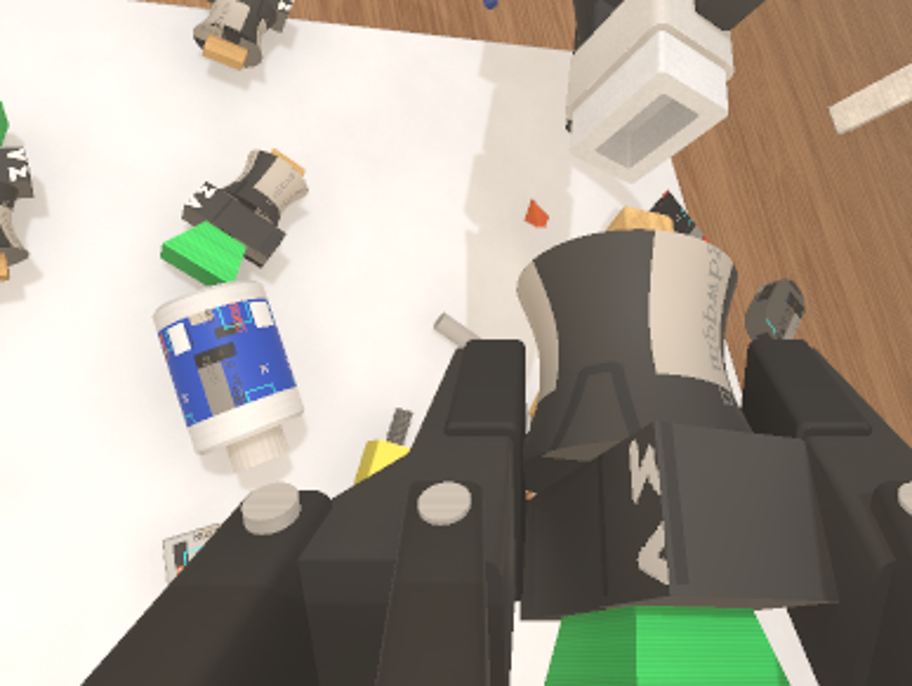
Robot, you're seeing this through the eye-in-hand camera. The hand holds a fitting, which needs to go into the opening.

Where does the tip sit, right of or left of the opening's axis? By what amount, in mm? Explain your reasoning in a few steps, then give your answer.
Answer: Tip at (621, 241), opening at (644, 133)
Gap along the axis ≈ 24.6 mm
Pushed straight in, it lands at (625, 127)
Its miss has a component of 19.7 px left
Scale that way ≈ 5.51 px/mm
Offset = 19.7 / 5.51 = 3.6 mm
=> Left, 3.6 mm
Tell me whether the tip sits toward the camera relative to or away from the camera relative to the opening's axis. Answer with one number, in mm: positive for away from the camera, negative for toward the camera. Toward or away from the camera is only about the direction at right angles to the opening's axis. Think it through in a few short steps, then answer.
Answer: Tip at (621, 241), opening at (644, 133)
Gap along the axis ≈ 24.6 mm
Pushed straight in, it lands at (625, 127)
Its miss has a component of 6.2 px toward the camera
Scale that way ≈ 3.69 px/mm
Offset = 6.2 / 3.69 = 1.7 mm
=> -1.7
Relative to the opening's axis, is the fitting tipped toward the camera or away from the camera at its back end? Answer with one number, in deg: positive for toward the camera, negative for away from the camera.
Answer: 1
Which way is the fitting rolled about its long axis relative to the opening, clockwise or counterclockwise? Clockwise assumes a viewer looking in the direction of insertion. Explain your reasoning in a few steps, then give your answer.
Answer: Across its tip, its midline runs from (599, 237) to (643, 246)
Matched to the opening, that would run from (602, 234) to (640, 249)
So it's rolled about 13° counterclockwise
=> Counterclockwise
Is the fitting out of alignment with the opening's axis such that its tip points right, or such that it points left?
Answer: Left
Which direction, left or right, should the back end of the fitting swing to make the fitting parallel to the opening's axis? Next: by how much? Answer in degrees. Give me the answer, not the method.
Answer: Left, 5 degrees
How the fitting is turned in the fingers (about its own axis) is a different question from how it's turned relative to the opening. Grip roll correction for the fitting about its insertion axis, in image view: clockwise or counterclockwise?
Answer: counterclockwise
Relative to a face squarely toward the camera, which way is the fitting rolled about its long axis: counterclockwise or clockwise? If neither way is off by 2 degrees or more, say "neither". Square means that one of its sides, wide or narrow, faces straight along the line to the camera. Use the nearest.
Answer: Clockwise
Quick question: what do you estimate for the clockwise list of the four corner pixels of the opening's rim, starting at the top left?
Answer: (593, 150), (662, 92), (700, 115), (629, 169)
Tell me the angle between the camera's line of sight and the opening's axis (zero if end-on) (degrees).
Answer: 48 degrees
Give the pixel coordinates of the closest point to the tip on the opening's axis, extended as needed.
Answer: (643, 247)
